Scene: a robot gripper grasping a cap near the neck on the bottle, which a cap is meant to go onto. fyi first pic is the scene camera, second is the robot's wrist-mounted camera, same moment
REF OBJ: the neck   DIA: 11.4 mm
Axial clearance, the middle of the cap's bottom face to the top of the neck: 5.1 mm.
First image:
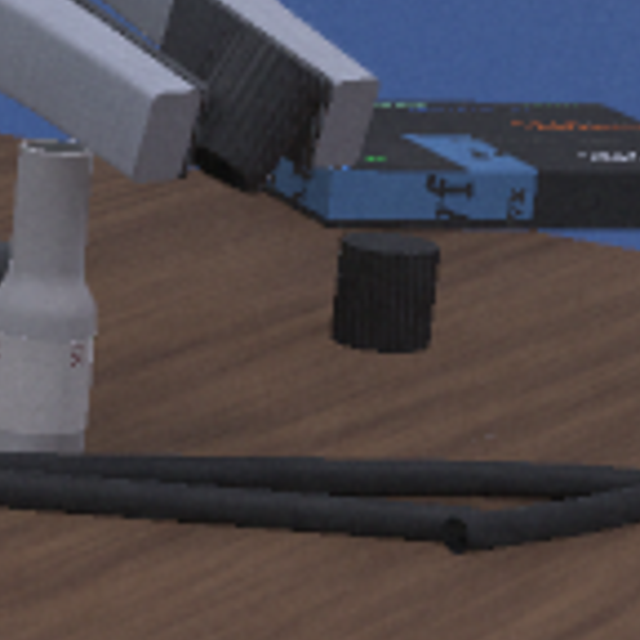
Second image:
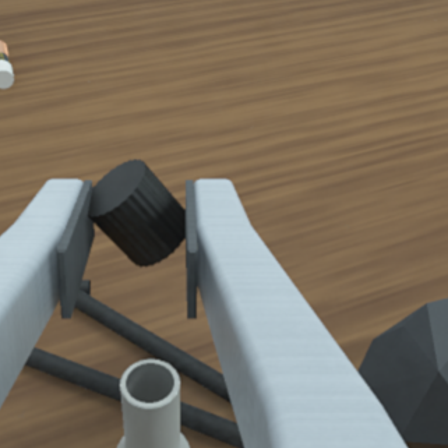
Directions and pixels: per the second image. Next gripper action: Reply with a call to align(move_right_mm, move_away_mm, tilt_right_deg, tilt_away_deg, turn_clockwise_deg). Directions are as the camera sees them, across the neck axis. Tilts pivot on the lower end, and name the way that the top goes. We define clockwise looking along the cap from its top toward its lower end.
align(-3.1, -36.8, 35, -3, 0)
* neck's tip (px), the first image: [57, 146]
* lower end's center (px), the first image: [208, 162]
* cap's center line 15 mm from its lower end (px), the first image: [262, 76]
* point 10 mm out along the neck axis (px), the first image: [62, 82]
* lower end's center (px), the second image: [160, 237]
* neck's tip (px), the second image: [150, 382]
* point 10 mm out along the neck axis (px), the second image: [148, 347]
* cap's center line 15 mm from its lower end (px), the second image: [121, 195]
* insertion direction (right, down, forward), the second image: [0.00, 0.82, 0.58]
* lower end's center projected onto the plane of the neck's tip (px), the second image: [161, 254]
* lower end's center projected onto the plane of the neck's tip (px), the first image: [205, 196]
